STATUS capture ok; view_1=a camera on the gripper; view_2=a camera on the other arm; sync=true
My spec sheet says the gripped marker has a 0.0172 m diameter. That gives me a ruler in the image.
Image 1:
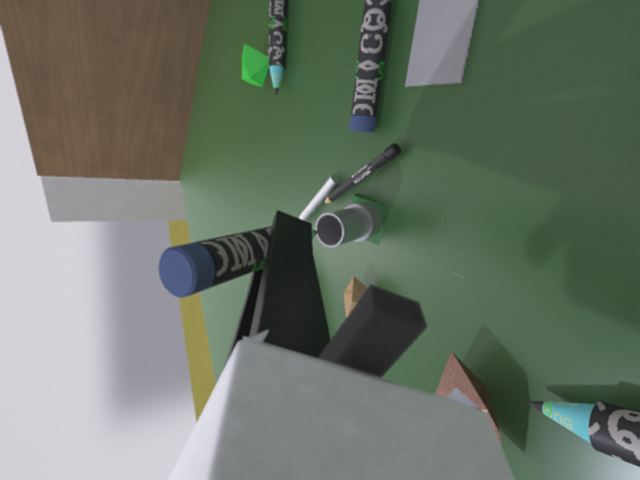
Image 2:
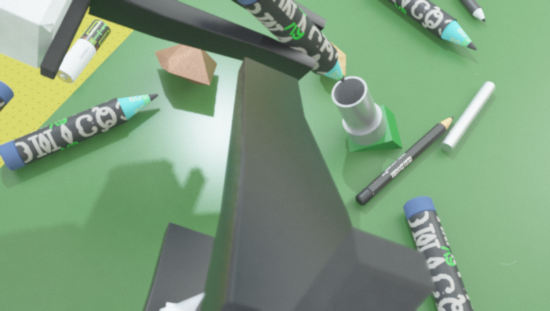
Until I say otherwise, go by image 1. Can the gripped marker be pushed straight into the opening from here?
Not yet. Tilt the gripped marker's tail end 11° to the far side, pivoting on its leading end. Move the gripped marker 0.9 mm toward the bottom of the picture. Then slide it straight in.

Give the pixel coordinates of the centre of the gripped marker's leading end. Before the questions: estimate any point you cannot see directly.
(316, 232)

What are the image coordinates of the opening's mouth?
(329, 230)

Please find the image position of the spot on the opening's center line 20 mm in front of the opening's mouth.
(308, 236)

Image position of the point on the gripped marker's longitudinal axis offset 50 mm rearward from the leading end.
(265, 246)

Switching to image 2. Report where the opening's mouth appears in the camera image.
(349, 91)

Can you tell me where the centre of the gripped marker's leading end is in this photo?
(343, 80)

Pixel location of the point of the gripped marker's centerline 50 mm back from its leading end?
(300, 36)

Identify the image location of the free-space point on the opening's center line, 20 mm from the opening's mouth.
(339, 71)

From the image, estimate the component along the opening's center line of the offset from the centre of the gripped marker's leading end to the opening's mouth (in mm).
12.4 mm

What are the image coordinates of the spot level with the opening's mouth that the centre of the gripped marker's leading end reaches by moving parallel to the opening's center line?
(349, 92)

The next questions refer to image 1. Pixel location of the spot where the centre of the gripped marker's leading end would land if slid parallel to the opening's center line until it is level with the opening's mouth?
(329, 228)
